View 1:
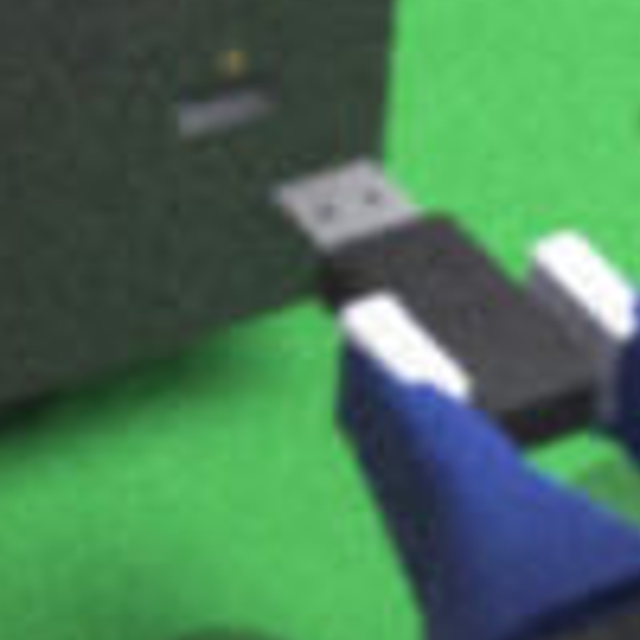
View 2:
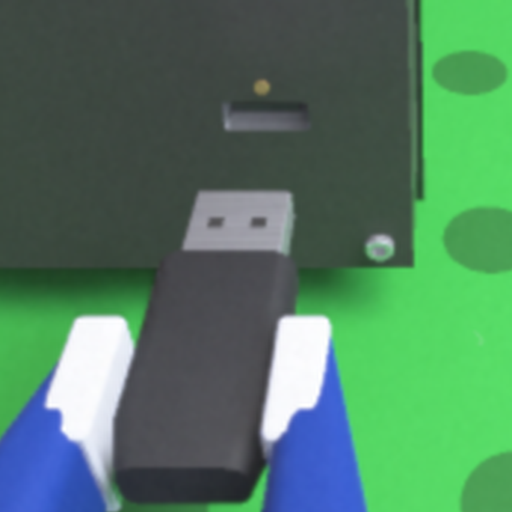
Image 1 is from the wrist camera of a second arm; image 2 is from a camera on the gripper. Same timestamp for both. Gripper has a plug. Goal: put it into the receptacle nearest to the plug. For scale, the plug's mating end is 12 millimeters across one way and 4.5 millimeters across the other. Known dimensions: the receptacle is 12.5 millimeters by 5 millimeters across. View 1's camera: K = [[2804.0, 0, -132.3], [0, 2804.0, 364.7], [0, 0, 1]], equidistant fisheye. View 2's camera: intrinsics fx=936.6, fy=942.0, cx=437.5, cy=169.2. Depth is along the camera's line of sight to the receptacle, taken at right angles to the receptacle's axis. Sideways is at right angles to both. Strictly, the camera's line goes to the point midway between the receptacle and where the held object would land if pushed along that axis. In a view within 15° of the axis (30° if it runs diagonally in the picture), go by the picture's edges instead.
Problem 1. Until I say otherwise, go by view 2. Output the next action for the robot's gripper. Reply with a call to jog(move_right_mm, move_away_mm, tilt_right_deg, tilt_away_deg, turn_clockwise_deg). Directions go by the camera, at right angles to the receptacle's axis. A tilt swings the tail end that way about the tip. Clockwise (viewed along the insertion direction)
jog(0.0, 0.0, 0, 0, 0)
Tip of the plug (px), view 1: (319, 192)
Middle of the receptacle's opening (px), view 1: (230, 101)
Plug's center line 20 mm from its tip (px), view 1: (426, 302)
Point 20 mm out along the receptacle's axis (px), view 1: (328, 201)
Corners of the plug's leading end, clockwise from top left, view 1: (270, 190), (370, 159), (368, 194), (268, 226)
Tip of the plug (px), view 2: (246, 204)
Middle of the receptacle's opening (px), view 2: (266, 116)
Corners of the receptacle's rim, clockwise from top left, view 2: (220, 102), (307, 102), (310, 130), (225, 130)
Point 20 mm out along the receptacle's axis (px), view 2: (244, 212)
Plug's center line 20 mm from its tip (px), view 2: (219, 324)
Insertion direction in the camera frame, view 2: [0.00, -0.66, 0.75]
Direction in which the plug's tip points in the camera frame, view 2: [0.00, -0.66, 0.75]
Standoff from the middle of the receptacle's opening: 0.0184 m
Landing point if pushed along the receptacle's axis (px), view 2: (266, 116)
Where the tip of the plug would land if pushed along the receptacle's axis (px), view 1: (230, 101)

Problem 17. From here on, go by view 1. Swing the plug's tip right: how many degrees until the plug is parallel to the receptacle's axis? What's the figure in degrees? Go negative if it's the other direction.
0

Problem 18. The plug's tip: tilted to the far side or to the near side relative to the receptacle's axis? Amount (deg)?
0 degrees
